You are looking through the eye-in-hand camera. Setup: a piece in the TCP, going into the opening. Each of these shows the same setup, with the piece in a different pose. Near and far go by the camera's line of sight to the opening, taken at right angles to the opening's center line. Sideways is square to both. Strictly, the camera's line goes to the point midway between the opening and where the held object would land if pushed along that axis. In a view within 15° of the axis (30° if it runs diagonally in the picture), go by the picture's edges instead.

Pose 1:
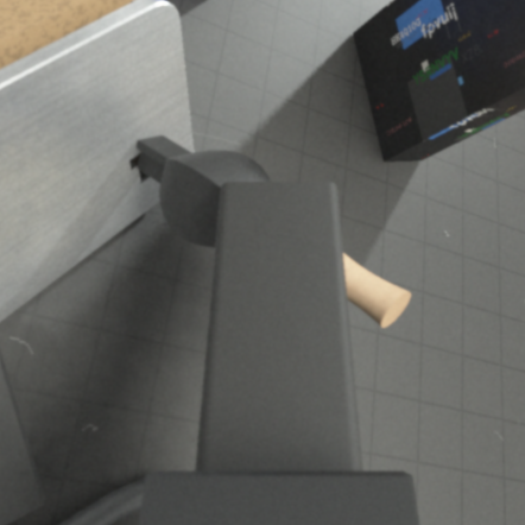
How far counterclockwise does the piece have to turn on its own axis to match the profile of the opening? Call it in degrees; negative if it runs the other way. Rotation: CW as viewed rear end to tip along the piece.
25
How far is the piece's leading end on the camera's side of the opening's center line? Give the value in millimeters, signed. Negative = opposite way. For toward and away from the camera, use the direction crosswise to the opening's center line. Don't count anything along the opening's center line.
3
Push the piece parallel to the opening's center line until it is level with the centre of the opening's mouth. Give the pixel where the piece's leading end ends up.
(145, 151)

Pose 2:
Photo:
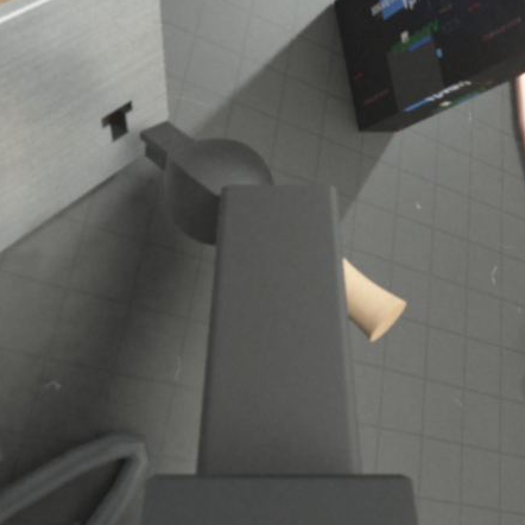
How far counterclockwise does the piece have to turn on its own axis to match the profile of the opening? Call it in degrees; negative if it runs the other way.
11
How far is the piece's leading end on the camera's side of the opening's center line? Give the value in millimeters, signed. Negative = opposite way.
-4
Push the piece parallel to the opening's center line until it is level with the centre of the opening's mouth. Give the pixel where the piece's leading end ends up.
(130, 124)

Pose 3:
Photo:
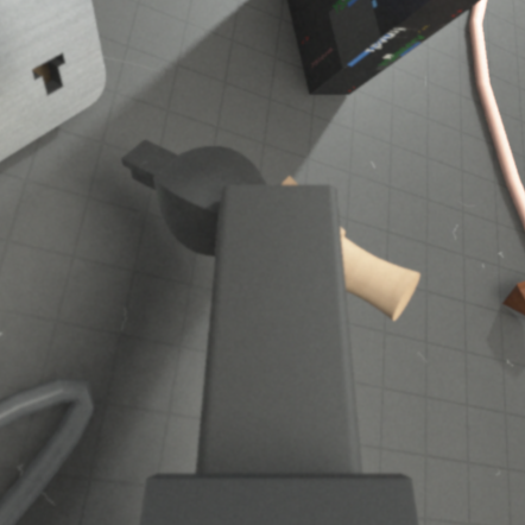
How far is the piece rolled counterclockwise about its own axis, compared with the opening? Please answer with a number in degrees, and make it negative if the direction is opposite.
0
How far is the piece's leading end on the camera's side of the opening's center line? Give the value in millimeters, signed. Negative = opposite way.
-9
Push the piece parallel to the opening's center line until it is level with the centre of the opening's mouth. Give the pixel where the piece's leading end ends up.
(58, 114)

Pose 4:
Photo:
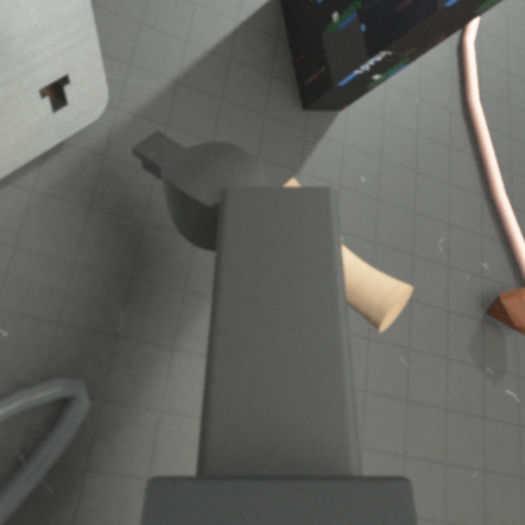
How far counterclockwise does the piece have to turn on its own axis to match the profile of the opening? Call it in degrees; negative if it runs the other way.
0
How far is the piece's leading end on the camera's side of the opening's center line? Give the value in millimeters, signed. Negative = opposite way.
0
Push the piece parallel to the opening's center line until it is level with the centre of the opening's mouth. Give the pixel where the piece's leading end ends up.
(57, 95)
